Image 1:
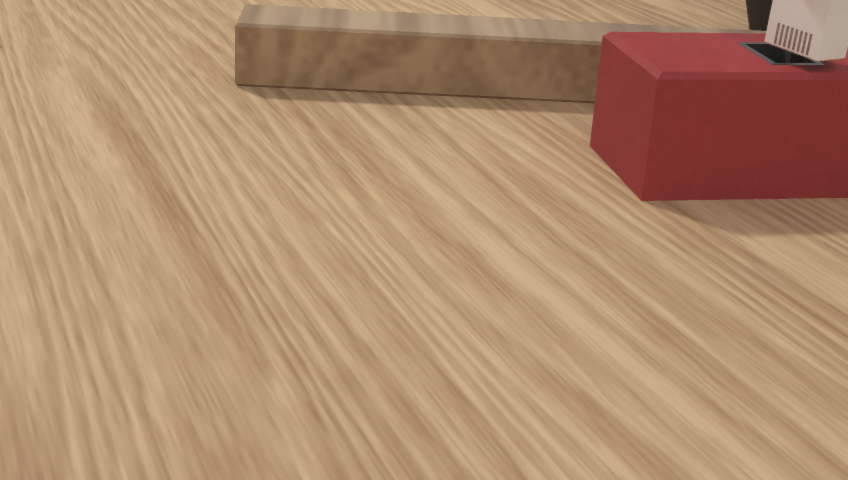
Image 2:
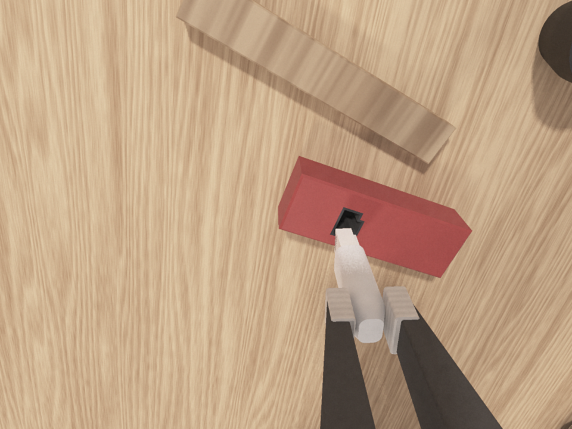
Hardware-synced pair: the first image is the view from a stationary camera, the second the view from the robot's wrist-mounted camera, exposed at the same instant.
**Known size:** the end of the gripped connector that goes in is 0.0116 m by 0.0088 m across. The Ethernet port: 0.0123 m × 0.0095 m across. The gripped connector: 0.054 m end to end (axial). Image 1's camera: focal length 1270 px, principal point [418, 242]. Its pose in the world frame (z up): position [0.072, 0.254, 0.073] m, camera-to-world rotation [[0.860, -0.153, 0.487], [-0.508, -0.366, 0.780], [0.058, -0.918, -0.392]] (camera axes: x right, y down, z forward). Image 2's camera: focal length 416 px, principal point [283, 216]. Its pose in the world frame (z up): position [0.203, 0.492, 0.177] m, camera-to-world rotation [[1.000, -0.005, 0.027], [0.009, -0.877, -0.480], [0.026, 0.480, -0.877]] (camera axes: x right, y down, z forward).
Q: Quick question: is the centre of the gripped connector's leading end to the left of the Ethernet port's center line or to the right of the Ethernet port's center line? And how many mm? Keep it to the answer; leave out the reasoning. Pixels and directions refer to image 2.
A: 4 mm left
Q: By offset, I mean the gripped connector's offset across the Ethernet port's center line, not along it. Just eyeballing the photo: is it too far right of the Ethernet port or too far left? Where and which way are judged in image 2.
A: It's too far left.
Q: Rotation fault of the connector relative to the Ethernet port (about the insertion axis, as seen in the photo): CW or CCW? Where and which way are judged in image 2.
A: CCW
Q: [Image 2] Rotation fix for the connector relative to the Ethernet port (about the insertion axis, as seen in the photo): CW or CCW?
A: CW
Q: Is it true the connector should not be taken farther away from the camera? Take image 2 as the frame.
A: Yes
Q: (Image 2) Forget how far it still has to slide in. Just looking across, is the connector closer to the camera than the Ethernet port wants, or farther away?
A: farther away
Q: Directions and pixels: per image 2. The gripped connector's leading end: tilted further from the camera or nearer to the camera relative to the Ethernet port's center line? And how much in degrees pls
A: 1.7 degrees nearer
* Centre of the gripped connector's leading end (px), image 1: [803, 50]
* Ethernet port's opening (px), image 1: [779, 53]
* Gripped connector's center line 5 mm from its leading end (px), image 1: [810, 21]
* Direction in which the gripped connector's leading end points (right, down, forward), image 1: [-0.09, 0.91, 0.40]
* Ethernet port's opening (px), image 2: [346, 224]
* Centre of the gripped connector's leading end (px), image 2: [342, 239]
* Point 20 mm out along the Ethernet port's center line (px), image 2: [354, 249]
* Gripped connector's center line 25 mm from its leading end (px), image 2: [353, 275]
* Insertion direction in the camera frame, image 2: [-0.03, -0.48, 0.88]
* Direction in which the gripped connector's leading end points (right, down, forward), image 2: [-0.05, -0.50, 0.86]
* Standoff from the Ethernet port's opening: 2 mm
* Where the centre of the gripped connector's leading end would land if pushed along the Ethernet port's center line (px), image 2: [341, 236]
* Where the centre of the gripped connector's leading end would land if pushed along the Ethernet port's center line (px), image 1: [801, 64]
